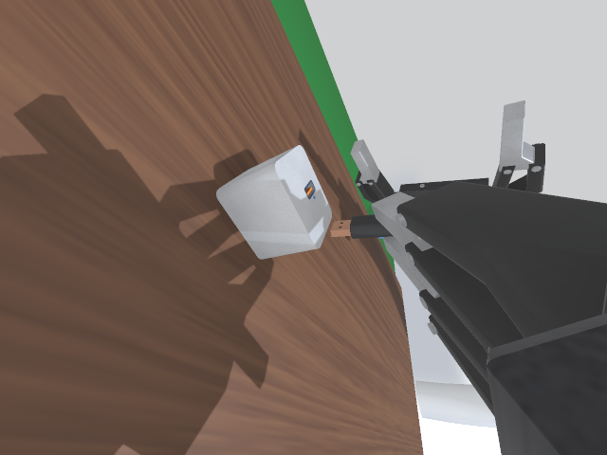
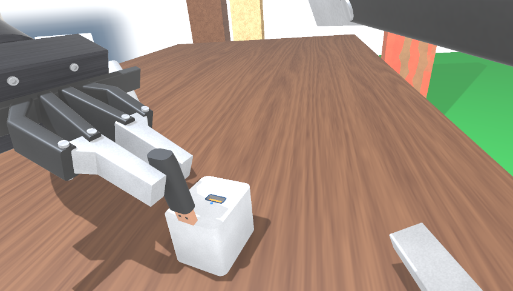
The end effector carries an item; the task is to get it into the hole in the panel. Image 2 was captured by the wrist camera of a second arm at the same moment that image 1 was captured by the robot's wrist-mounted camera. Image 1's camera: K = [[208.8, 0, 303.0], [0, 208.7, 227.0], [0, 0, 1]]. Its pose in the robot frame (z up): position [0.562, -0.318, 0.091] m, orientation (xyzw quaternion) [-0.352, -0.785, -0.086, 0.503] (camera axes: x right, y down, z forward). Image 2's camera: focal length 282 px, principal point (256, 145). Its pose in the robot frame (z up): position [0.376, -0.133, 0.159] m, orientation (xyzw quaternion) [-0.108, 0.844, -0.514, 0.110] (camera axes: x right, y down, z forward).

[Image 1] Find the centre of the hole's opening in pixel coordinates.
(310, 189)
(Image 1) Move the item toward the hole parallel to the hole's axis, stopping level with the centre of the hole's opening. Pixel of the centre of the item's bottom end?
(327, 230)
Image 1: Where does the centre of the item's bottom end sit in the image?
(332, 229)
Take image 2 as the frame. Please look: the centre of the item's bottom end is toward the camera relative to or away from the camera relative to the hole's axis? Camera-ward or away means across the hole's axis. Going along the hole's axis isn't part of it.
Toward
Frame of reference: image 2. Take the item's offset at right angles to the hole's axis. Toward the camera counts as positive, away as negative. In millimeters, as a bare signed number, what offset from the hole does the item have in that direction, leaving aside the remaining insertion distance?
20
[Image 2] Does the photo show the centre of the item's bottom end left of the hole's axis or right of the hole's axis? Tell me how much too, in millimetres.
20 mm left
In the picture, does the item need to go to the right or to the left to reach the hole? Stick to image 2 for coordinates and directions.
It needs to go to the right.
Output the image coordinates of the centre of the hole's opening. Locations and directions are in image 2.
(215, 198)
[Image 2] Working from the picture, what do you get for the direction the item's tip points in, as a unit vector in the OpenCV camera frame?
[0.14, 0.81, 0.57]
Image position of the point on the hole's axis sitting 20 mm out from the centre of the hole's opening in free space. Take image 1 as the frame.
(342, 177)
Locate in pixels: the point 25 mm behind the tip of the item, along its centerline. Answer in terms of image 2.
(175, 191)
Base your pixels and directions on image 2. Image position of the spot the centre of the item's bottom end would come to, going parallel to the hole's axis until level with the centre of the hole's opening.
(189, 224)
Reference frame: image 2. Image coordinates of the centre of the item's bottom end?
(188, 220)
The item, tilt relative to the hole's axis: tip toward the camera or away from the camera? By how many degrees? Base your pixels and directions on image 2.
7° away
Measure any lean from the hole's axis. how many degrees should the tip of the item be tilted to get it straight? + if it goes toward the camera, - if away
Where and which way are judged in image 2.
+7°
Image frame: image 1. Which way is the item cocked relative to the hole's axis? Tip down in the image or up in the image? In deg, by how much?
9° up
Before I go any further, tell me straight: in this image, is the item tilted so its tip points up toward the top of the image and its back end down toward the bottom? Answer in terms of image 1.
Yes
